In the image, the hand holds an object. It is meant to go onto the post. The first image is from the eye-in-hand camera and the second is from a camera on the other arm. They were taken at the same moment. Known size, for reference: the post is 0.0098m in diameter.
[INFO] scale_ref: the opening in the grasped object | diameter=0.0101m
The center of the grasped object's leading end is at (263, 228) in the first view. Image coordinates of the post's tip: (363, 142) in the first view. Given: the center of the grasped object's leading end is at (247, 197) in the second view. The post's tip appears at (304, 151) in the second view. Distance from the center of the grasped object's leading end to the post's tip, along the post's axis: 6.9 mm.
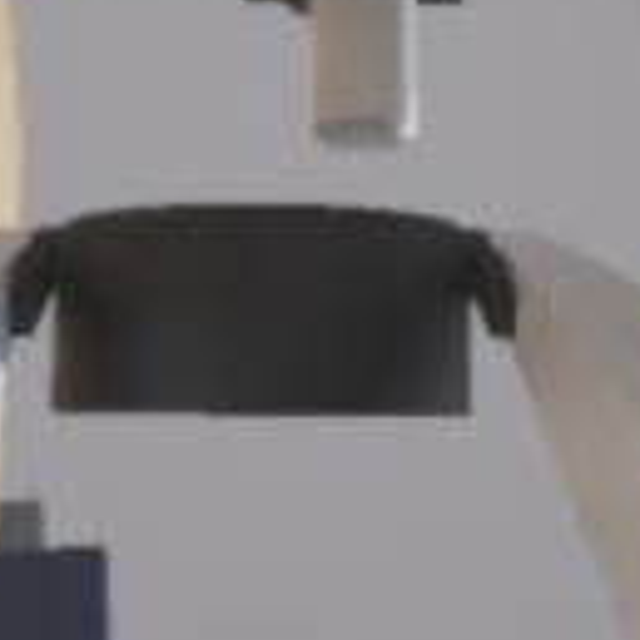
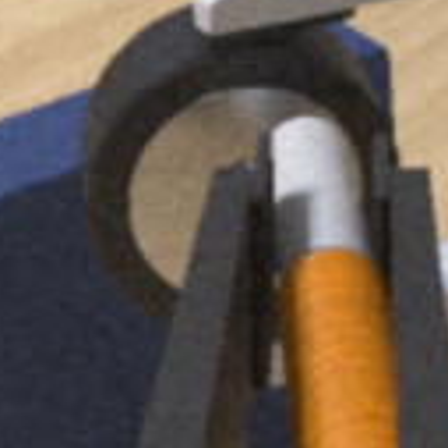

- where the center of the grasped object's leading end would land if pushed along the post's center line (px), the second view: (250, 226)
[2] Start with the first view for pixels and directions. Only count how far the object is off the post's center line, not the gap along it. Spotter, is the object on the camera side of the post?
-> No
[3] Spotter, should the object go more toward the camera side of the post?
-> Yes
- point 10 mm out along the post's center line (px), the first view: (364, 248)
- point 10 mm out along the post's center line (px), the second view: (297, 114)
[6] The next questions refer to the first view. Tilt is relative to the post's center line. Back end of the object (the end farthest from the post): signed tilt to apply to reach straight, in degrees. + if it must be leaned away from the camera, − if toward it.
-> -5°
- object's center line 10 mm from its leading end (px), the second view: (237, 161)
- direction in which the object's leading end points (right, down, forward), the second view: [0.21, 0.27, -0.94]
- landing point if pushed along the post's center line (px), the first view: (263, 158)
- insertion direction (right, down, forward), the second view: [0.12, 0.27, -0.95]
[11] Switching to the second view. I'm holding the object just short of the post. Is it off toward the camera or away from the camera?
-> It's off away from the camera.
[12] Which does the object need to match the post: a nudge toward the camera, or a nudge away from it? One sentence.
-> It needs a nudge toward the camera.
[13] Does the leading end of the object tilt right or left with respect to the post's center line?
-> right
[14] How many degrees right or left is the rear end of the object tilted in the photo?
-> 5° left.
